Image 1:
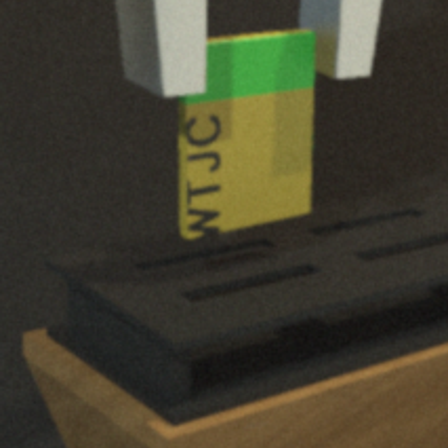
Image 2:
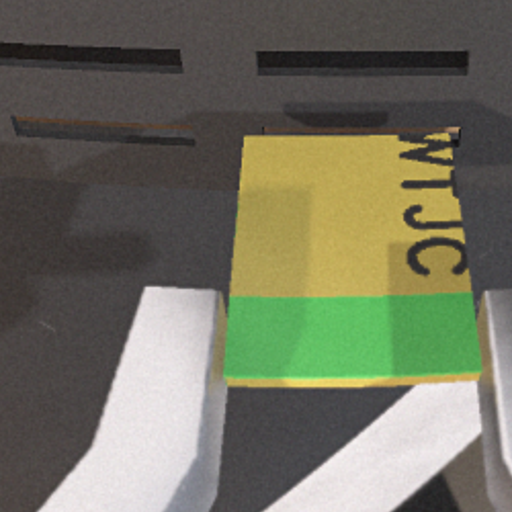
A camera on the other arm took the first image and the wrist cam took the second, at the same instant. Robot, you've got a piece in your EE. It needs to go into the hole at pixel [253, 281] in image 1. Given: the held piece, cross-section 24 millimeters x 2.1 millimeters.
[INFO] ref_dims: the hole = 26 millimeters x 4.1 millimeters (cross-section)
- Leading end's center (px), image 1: (247, 224)
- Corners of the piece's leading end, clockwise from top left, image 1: (180, 235), (302, 209), (309, 213), (187, 240)
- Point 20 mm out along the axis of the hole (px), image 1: (257, 168)
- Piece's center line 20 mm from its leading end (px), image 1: (248, 109)
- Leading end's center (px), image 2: (346, 140)
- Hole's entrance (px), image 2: (362, 64)
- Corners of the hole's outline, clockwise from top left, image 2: (255, 50), (470, 50), (467, 75), (257, 75)
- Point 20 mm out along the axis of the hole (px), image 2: (364, 190)
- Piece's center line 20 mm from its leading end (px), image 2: (350, 280)
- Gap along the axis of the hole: 8 mm
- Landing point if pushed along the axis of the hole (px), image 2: (346, 93)
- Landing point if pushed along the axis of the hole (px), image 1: (246, 269)
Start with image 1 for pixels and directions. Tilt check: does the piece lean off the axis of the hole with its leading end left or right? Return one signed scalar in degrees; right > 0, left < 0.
1
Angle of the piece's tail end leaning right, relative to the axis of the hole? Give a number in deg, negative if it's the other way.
-1
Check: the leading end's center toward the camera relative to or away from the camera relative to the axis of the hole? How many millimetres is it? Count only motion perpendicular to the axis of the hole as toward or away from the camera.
5 mm away
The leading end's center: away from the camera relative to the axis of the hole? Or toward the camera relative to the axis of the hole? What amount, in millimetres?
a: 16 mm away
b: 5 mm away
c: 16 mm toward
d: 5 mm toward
b
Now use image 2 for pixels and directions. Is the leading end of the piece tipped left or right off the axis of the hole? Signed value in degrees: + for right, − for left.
-1
